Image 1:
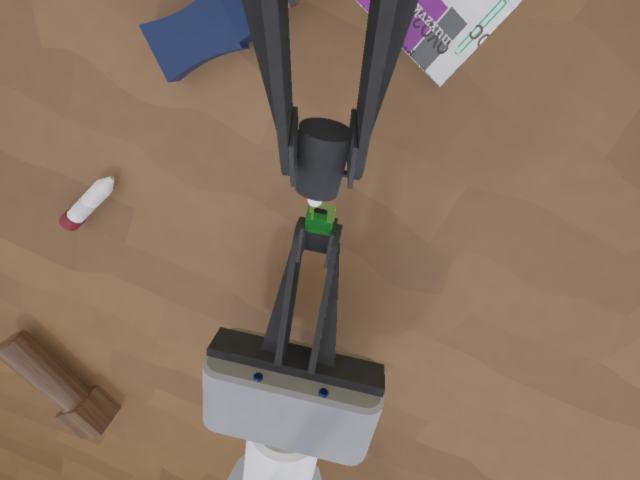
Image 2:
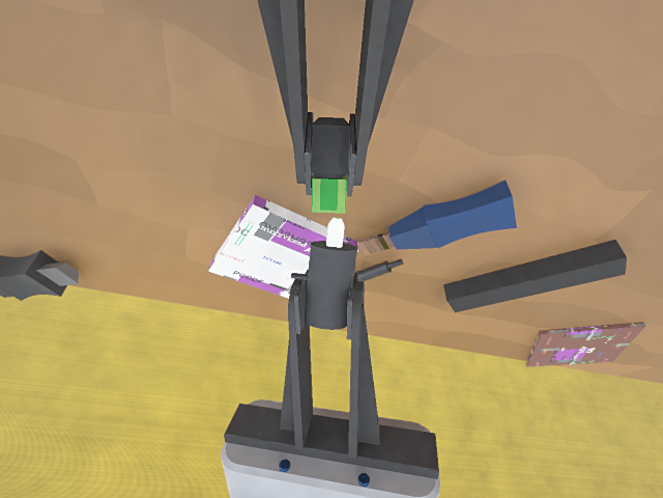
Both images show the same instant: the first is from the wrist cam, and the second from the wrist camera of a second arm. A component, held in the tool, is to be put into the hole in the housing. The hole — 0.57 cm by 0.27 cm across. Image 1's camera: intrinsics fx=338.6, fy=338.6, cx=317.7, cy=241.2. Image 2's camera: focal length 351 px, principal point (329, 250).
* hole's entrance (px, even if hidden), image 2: (328, 209)
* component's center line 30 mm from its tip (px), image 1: (322, 152)
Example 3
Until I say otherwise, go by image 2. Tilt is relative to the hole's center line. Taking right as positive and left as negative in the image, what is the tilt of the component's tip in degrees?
4°
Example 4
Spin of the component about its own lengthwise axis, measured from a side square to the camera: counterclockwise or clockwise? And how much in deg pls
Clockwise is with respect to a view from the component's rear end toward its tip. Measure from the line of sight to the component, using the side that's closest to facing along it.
Hard to tell from this view: probably between 10 deg clockwise and 19 deg counterclockwise. A closer look or another angle would help.
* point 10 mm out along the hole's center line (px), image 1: (322, 194)
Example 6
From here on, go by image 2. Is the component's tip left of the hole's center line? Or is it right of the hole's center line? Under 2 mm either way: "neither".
right
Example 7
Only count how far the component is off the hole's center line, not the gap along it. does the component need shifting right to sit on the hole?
no
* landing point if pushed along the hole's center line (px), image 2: (337, 209)
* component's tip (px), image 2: (337, 218)
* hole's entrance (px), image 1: (320, 211)
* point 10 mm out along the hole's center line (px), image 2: (327, 237)
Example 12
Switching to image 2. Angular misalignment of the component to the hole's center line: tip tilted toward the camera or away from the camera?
away
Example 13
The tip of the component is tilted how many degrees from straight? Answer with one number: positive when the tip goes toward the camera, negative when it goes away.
-4°
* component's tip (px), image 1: (313, 205)
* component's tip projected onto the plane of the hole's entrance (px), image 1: (313, 209)
